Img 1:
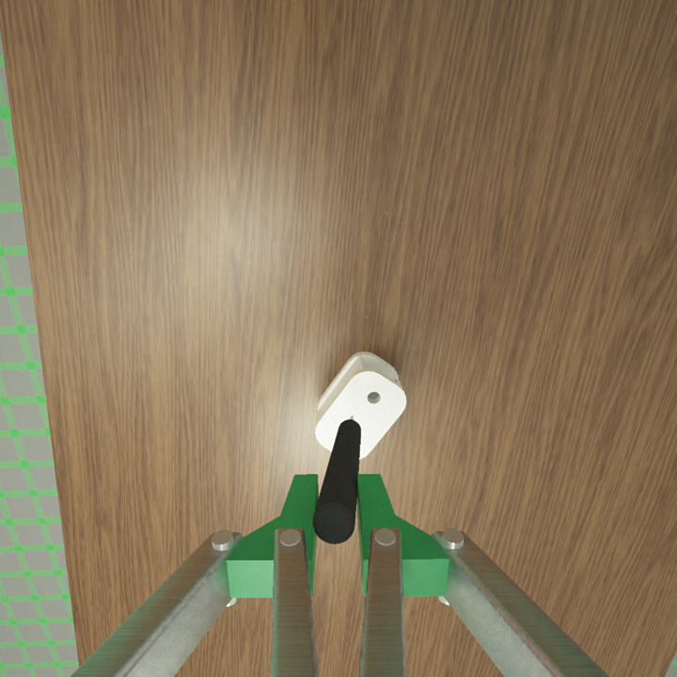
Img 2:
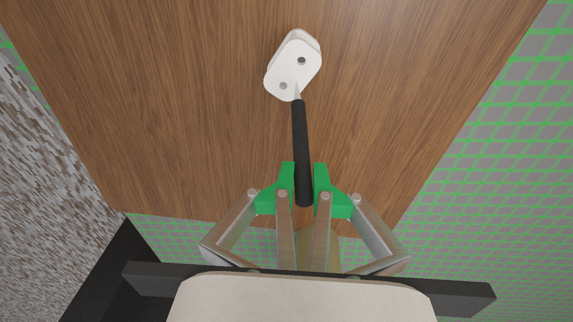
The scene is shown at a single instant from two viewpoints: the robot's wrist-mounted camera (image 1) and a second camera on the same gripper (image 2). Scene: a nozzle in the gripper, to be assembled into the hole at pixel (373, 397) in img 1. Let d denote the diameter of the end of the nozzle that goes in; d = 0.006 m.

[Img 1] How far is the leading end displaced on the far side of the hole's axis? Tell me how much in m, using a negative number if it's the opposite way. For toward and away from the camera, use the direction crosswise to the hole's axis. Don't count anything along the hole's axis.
0.0051
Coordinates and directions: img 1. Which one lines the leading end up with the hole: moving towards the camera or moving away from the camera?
towards
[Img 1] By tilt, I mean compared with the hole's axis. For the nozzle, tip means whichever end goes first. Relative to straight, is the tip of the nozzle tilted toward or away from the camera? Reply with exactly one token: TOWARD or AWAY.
AWAY
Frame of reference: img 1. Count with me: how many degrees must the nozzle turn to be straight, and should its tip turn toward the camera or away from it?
14 degrees, toward the camera.
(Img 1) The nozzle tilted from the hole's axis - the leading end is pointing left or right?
right
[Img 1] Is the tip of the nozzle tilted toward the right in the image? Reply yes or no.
yes
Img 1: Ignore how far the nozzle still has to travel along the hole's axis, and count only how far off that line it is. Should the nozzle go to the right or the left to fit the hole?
It should go to the right.
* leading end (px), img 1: [352, 416]
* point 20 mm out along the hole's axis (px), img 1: [377, 417]
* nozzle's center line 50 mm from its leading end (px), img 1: [346, 450]
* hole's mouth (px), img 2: [283, 85]
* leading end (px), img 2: [296, 81]
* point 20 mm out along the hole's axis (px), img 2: [281, 97]
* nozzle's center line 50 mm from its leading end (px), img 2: [299, 129]
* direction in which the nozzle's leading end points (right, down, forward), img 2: [-0.02, -0.82, 0.57]
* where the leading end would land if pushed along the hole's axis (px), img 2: [296, 78]
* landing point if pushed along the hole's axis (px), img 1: [351, 410]
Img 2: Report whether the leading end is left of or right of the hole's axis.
right
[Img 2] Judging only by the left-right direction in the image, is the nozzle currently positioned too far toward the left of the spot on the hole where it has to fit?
No
